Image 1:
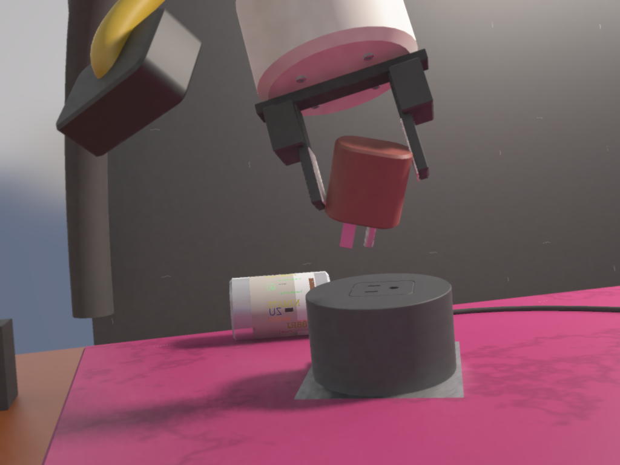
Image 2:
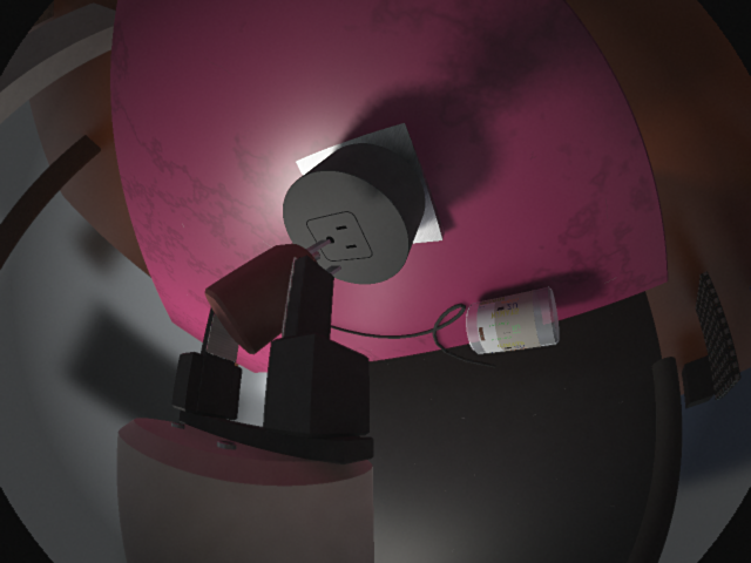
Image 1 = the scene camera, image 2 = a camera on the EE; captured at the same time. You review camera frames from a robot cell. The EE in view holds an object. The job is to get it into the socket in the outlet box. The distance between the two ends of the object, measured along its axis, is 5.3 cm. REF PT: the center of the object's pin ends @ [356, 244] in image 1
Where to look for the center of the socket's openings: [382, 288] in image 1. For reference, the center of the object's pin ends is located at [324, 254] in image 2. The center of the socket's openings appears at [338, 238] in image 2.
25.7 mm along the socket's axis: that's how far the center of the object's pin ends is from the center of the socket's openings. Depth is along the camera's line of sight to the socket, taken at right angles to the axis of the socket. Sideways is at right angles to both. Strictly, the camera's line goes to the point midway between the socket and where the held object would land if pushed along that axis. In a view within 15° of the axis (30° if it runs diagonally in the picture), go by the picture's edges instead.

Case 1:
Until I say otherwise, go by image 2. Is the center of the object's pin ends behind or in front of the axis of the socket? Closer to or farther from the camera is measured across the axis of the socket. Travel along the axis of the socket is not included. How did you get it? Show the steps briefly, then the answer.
Image 2: tip at [324, 254], socket at [338, 238]
Image 1: tip at [356, 244], socket at [382, 288]
Let g be the gap along the axis, d the offset away from image 2's camera, and s the offset to the right in image 2
s ≈ -1.1 mm
In image 2 it looks 9.2 mm out along the axis: 0.72 g + 0.69 d = 9.2
In image 1 it looks -11.3 mm across the axis (right is positive): 0.87 d - 0.48 s = -11.3
Solving: g = 25.8 mm, d = -13.6 mm
Final answer: in front
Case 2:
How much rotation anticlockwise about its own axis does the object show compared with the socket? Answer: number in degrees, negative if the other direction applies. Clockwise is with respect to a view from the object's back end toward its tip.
4
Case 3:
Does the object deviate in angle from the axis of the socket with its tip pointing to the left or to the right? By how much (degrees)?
19 deg right
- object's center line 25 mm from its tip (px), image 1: [364, 198]
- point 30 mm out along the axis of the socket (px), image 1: [377, 232]
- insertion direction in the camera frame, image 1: [0.09, 0.99, 0.14]
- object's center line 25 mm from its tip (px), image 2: [280, 283]
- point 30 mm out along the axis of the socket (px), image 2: [312, 275]
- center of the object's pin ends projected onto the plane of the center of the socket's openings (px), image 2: [347, 222]
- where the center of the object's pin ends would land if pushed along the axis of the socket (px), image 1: [360, 293]
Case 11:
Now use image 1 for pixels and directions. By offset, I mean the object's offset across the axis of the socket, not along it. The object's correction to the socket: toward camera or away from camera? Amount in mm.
Away from camera, 7.3 mm.
